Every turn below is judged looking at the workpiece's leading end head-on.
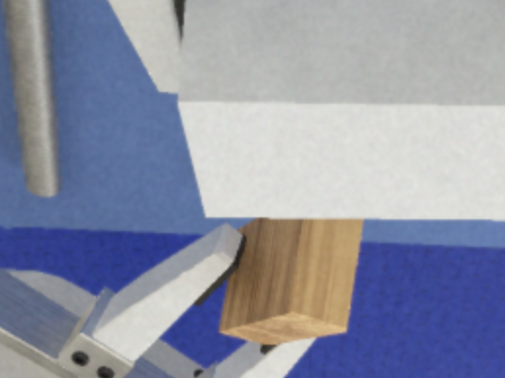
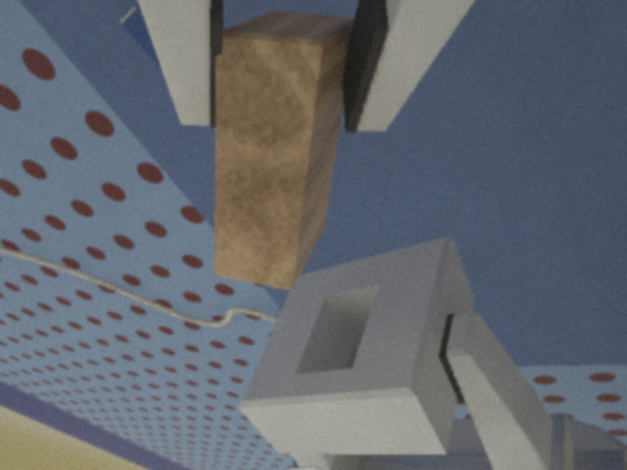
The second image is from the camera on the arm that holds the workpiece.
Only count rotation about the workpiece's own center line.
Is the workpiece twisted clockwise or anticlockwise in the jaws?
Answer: Anticlockwise

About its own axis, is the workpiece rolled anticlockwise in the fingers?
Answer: Yes
